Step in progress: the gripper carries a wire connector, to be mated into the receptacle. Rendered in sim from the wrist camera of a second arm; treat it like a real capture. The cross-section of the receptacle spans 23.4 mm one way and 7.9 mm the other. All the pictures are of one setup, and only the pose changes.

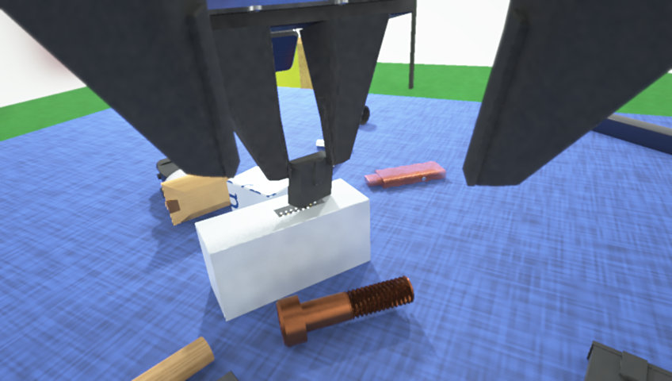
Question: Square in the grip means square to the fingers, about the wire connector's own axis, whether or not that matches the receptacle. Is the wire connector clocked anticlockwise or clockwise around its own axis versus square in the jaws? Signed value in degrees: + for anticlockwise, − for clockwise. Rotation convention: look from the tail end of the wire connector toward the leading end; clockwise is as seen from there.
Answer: 24
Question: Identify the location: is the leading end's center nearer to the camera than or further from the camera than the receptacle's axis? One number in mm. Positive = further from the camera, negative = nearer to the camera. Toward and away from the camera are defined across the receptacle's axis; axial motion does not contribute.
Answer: 2.0
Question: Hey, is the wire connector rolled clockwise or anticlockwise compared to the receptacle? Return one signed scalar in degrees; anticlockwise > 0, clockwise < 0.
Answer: 24
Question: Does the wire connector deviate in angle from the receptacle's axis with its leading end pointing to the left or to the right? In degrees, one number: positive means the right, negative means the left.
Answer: -7
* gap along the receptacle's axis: 1.9 mm

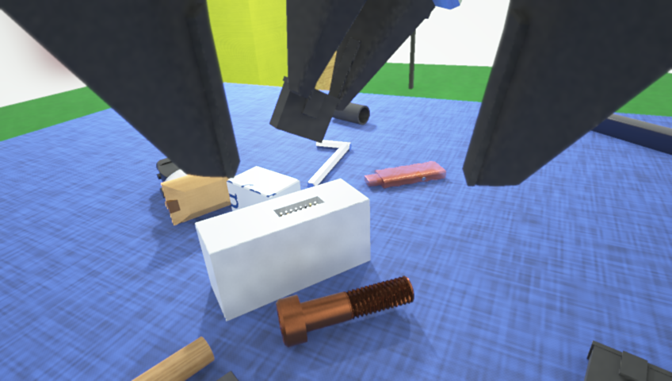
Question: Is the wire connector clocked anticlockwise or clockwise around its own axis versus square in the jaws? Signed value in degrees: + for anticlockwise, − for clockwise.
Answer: -27
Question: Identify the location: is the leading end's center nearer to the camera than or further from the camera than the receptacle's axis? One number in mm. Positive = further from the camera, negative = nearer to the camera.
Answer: 0.7
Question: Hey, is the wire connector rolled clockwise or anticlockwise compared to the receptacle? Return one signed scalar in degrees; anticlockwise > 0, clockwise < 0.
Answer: 1
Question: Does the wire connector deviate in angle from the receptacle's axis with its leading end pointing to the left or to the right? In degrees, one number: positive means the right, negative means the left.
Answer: -27
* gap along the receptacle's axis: 34.7 mm
